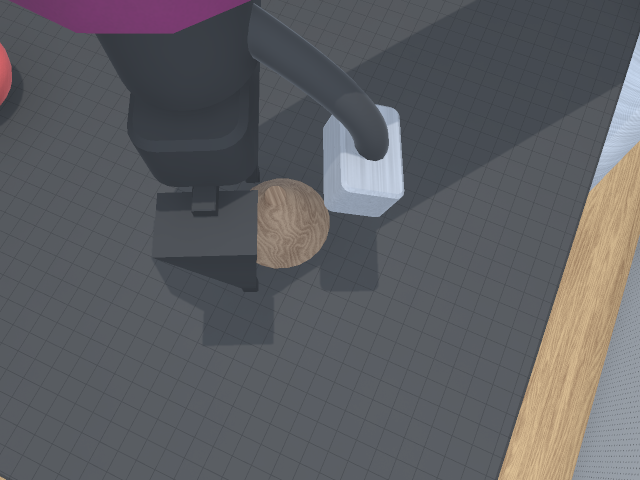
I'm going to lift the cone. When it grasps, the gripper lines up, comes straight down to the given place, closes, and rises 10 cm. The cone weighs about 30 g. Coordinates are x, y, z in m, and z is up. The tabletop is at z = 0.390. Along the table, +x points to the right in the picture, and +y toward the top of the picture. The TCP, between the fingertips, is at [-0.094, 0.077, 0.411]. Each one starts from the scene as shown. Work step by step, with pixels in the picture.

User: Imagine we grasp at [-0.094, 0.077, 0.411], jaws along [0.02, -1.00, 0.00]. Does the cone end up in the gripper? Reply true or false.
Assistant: Open fingertips: [252, 183] and [251, 280]
Their height above the table: 0.021 m
Way in: clear.
The fingers overlap it by 0.008 m from their tips.
They only catch its edge, so the first finger pushes it aside.
Answer: false

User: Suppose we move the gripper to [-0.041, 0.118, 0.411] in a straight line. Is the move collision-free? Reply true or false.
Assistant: Path of the gripper's tip: [252, 230] to [339, 166]
Height above the table: 0.021 m to 0.021 m
Nothing is in the way.
Answer: true

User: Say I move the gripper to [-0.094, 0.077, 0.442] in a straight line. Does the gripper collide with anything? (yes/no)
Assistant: Path of the gripper's tip: [252, 230] to [244, 208]
Height above the table: 0.021 m to 0.052 m
Nothing is in the way.
Answer: no
